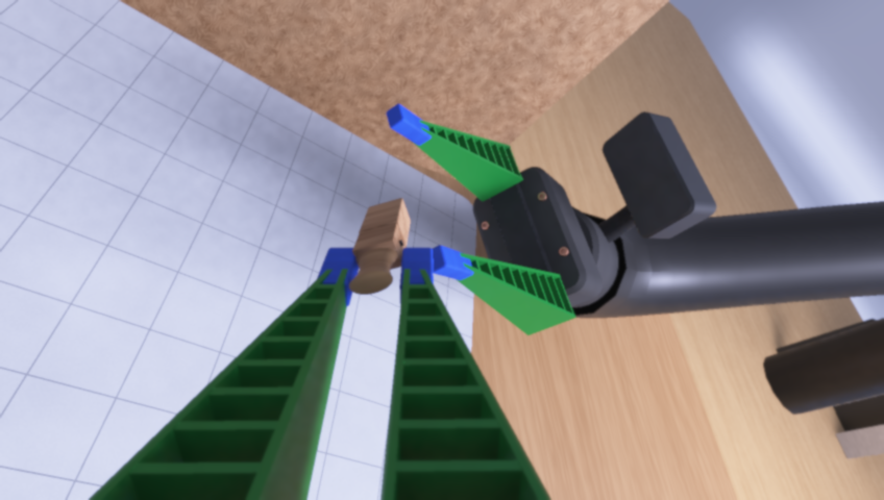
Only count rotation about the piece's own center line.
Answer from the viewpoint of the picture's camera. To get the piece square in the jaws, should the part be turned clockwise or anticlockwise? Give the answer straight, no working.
clockwise
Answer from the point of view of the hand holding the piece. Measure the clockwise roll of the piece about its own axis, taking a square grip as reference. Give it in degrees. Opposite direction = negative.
-17
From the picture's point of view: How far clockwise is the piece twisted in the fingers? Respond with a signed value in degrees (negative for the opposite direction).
-17
